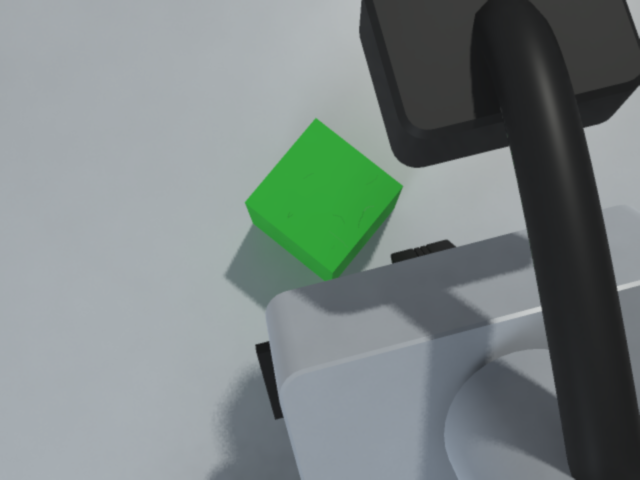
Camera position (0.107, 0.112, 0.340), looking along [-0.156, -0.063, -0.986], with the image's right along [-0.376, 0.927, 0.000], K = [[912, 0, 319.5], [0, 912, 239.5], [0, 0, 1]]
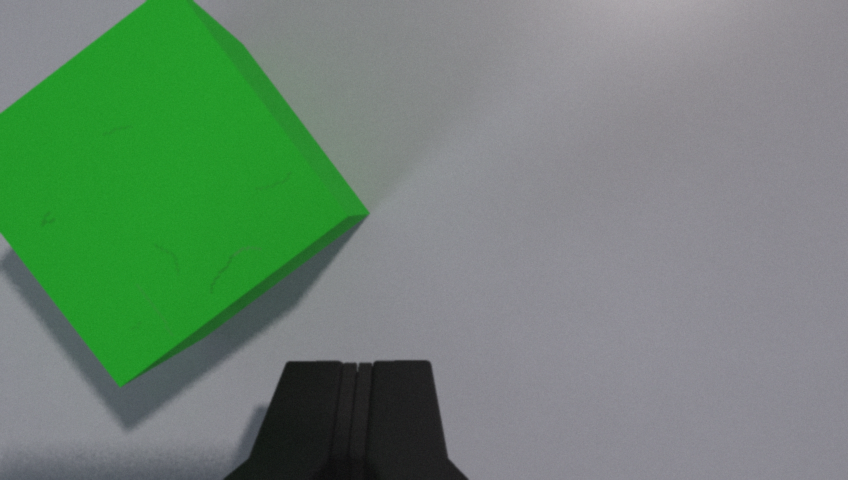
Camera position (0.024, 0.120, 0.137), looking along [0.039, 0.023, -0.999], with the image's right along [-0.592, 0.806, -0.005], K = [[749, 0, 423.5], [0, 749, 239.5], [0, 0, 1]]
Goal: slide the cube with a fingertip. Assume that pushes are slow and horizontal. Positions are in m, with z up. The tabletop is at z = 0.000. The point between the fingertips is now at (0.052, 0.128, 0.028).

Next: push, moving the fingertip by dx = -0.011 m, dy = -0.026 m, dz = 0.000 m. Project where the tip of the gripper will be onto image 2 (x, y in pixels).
(261, 236)

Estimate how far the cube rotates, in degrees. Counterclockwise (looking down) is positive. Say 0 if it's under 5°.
6
